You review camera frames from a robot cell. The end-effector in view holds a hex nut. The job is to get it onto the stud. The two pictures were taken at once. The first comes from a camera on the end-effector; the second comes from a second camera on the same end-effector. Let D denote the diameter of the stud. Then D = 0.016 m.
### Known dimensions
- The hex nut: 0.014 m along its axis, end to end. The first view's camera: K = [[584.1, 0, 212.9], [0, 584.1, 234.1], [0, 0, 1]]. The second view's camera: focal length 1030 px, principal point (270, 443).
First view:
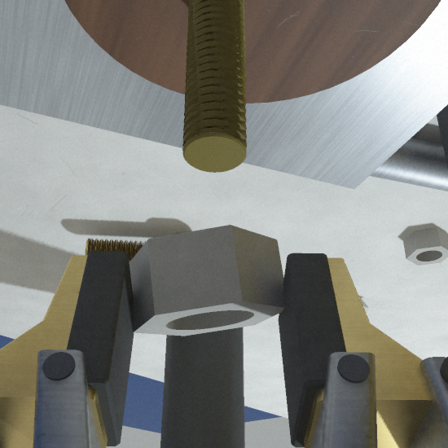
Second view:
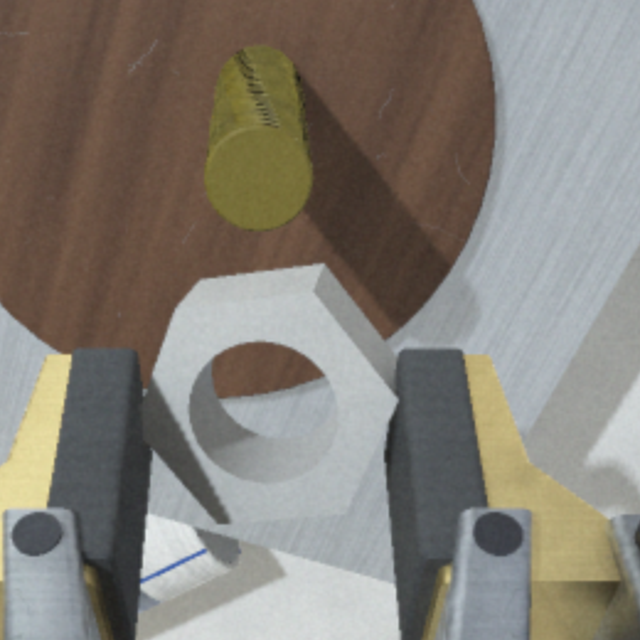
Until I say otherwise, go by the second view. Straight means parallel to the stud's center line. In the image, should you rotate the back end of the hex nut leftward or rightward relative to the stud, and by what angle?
Rightward, 8°
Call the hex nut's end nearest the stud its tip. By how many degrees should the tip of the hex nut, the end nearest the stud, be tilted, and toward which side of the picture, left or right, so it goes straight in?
8° to the left
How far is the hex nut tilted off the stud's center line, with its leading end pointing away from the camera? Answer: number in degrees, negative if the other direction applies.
+10
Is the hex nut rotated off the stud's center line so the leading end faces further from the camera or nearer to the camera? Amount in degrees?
10 degrees further
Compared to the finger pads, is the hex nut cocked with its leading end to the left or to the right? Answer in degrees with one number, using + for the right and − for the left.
+8
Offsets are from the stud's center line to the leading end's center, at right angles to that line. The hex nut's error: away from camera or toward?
Away from the camera.
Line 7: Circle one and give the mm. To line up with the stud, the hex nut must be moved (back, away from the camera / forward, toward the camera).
Forward, toward the camera, 13.4 mm
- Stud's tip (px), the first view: (214, 155)
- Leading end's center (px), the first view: (201, 251)
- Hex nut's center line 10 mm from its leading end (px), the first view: (207, 301)
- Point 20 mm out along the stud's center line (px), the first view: (213, 227)
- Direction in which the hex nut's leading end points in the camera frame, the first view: [-0.13, -0.94, 0.32]
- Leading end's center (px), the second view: (278, 374)
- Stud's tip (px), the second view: (258, 180)
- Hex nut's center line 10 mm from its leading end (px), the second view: (267, 403)
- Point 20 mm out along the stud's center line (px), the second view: (258, 231)
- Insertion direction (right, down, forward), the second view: [-0.01, -0.53, 0.85]
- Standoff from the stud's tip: 32.7 mm
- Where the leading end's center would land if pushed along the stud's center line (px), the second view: (275, 269)
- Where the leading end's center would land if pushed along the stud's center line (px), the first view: (204, 118)
